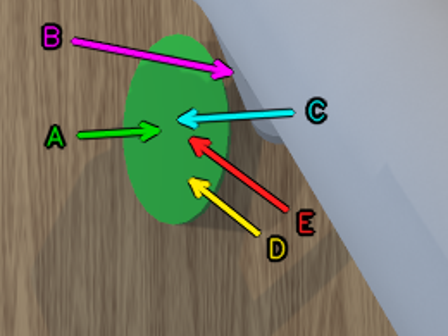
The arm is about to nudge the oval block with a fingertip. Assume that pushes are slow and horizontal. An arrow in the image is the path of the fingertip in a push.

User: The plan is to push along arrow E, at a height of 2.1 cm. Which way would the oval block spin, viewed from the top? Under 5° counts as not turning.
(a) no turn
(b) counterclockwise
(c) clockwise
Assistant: a

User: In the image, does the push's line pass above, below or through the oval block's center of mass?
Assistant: Through it

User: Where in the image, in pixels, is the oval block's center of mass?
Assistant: (178, 130)

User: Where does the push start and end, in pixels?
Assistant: From (285, 209) to (192, 140)
